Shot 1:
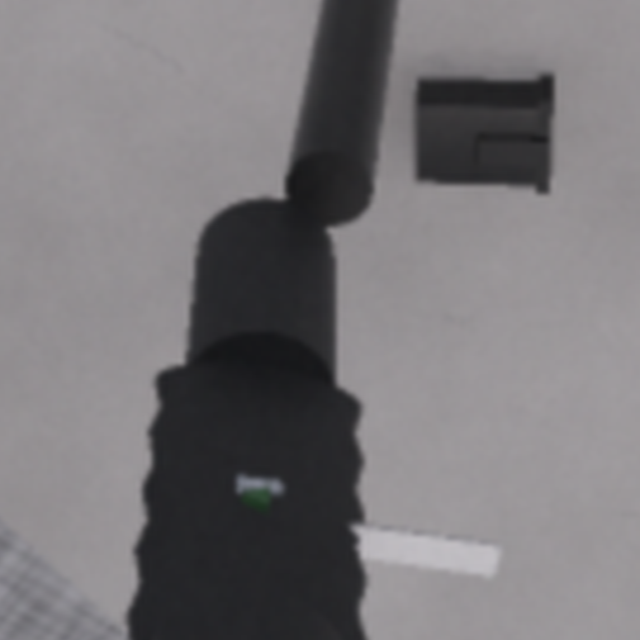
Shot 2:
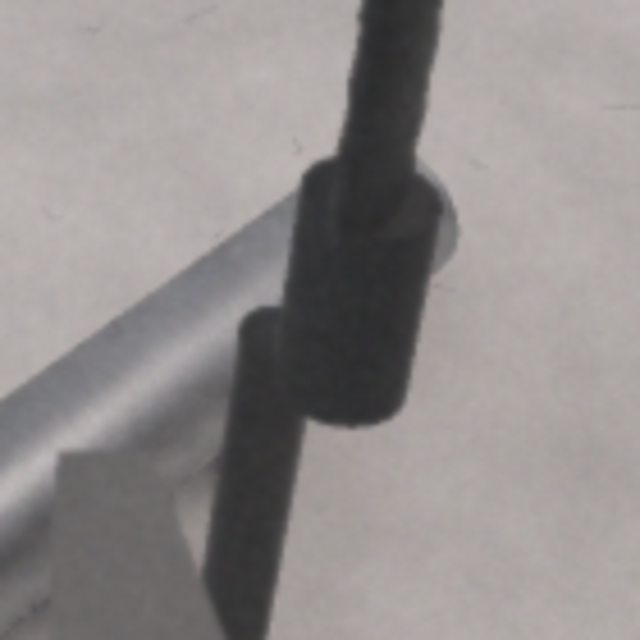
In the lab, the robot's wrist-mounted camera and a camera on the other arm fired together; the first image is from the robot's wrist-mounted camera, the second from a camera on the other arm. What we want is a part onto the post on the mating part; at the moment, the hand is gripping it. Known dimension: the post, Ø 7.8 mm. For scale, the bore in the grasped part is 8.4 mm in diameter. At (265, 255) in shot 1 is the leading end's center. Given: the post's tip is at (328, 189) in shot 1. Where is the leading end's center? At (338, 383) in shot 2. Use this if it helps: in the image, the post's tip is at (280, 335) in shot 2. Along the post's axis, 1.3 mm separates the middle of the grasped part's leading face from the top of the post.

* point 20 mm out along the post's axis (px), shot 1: (305, 325)
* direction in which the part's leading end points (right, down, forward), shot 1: [-0.02, -0.46, 0.89]
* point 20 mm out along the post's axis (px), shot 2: (308, 164)
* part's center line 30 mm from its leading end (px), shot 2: (388, 94)
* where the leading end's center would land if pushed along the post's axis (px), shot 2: (336, 394)
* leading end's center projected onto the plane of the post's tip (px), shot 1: (267, 246)
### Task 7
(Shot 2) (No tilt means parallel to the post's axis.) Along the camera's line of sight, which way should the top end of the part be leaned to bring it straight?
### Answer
Toward the camera
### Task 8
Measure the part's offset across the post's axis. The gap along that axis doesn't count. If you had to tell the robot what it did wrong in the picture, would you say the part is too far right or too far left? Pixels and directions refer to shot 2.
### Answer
I'd say it's too far right.
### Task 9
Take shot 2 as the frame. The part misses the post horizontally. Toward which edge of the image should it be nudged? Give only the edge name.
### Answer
left
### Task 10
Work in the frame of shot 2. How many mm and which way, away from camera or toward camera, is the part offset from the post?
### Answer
5.8 mm toward the camera.
